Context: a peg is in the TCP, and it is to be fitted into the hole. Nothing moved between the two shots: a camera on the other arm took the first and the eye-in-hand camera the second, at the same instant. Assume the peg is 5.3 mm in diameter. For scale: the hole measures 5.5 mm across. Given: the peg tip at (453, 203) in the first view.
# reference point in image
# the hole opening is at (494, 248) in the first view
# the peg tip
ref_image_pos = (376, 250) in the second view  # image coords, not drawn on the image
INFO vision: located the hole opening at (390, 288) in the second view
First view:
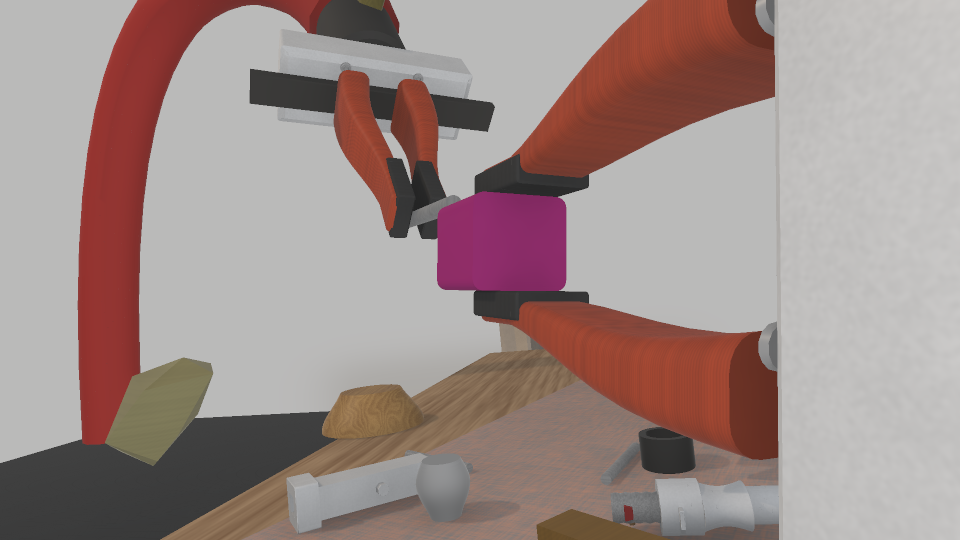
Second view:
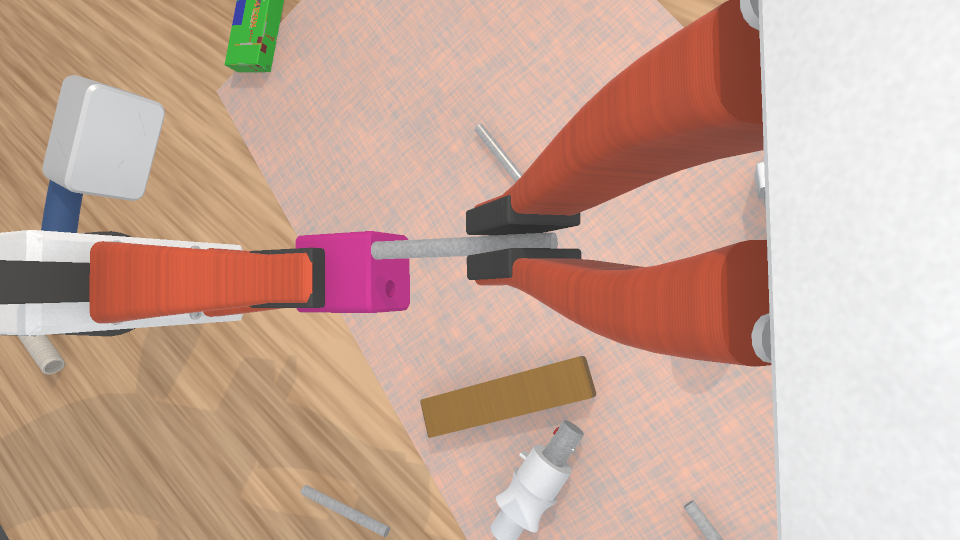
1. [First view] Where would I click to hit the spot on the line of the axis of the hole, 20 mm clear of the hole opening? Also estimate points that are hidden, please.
(470, 251)

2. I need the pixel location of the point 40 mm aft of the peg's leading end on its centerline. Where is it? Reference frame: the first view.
(418, 217)

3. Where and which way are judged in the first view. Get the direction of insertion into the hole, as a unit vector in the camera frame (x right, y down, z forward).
[0.37, -0.03, -0.93]

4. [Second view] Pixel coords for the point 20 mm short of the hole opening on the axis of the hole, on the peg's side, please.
(445, 288)

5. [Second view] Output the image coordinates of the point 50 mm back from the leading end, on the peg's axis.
(533, 243)

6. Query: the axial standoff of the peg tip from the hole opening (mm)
4.1 mm

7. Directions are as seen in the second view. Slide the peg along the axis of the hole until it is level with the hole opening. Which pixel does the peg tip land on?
(365, 251)

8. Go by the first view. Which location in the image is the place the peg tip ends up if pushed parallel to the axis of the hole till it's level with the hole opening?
(458, 201)

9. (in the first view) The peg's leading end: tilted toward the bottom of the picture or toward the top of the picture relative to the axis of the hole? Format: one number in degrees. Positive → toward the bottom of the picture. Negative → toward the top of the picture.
1

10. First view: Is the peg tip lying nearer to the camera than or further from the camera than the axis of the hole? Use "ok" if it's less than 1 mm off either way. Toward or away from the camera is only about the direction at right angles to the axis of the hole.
nearer

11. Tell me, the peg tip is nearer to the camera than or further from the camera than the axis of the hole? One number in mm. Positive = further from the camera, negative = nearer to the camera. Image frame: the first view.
-7.1

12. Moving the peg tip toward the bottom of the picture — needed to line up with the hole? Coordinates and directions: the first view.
yes

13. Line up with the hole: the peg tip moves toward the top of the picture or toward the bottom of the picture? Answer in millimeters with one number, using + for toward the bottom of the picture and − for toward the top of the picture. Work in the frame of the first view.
15.8

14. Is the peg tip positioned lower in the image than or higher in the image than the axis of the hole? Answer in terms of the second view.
higher

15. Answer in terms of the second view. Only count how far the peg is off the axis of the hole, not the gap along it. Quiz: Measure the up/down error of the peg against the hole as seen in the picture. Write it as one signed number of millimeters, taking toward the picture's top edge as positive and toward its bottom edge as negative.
+11.9 mm
